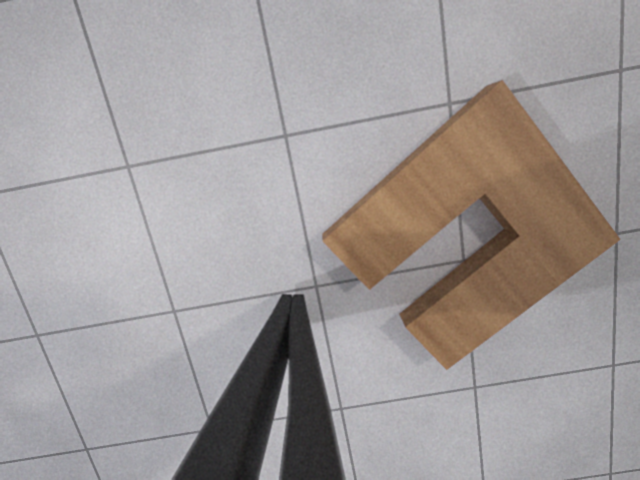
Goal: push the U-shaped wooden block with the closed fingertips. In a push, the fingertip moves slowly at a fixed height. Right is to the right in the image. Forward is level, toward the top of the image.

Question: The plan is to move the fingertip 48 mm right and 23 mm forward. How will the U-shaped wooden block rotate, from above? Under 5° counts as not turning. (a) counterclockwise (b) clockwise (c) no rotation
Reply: c

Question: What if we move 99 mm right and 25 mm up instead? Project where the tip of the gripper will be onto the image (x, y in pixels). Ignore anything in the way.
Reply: (595, 349)
